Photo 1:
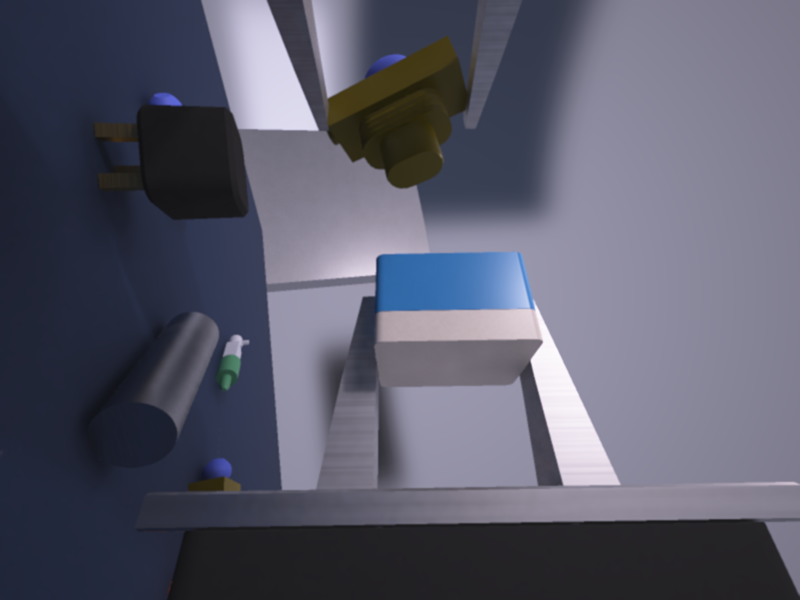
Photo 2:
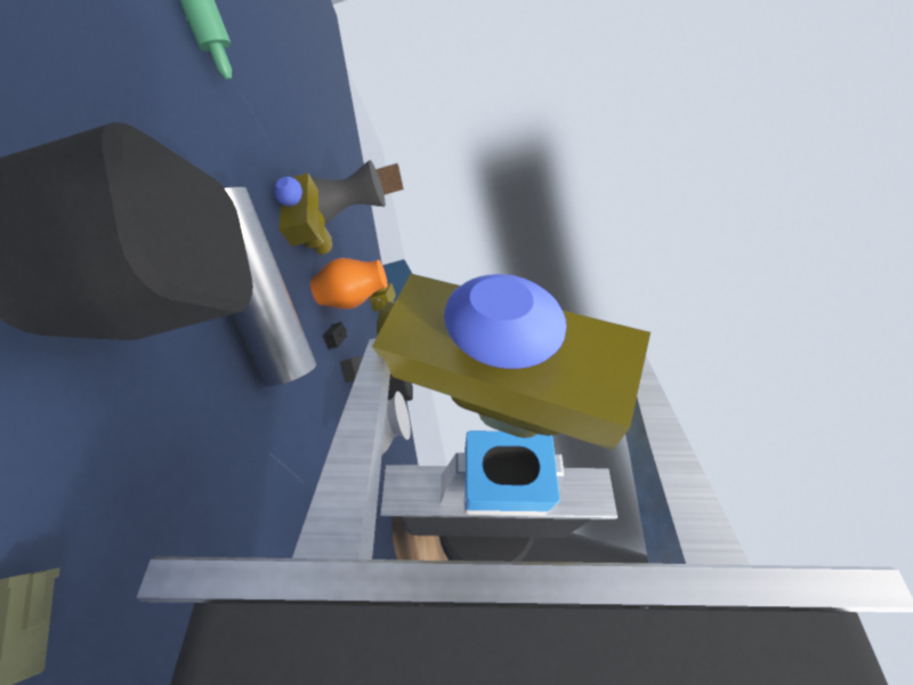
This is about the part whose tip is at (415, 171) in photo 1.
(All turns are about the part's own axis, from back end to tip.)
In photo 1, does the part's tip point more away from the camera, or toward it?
toward

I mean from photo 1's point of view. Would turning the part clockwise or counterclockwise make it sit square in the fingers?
clockwise

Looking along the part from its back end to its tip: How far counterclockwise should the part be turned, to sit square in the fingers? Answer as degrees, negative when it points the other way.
+21

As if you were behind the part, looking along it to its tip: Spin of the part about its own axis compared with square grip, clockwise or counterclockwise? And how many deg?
21° clockwise

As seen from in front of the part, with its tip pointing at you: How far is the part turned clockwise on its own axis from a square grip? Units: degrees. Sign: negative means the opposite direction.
-21
